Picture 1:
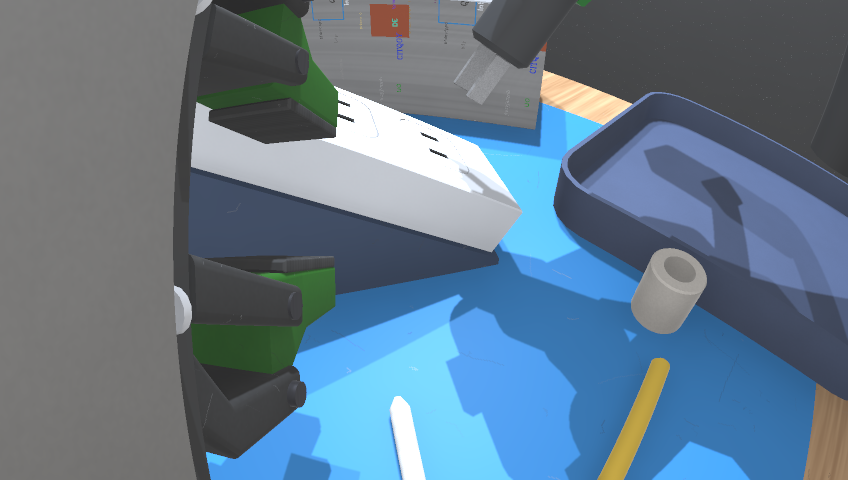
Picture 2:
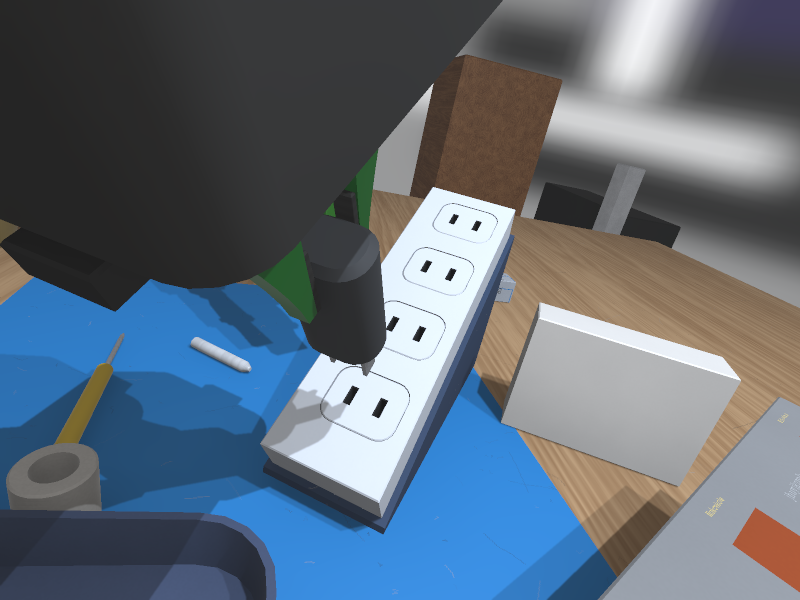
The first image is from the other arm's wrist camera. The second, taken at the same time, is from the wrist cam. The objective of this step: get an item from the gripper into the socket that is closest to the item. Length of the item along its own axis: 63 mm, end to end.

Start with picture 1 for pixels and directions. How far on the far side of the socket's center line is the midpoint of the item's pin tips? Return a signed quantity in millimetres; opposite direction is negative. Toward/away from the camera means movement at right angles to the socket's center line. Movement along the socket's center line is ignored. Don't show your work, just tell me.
-4
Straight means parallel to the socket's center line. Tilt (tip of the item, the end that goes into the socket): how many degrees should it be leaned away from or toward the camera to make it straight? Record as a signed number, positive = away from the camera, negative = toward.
3°
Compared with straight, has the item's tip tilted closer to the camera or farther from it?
Closer to the camera.
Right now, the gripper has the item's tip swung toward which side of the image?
Left
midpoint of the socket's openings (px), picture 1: (433, 144)
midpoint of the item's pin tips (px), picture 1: (466, 93)
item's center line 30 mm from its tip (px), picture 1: (516, 23)
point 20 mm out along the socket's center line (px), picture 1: (462, 100)
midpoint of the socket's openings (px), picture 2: (365, 401)
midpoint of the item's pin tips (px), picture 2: (352, 361)
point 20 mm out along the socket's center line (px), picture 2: (361, 375)
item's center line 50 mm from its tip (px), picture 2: (332, 273)
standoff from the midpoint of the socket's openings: 24 mm
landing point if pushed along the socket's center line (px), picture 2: (358, 393)
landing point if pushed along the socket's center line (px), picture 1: (432, 148)
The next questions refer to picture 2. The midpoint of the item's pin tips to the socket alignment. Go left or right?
right
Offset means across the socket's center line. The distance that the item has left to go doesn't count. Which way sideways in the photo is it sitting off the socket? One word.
left
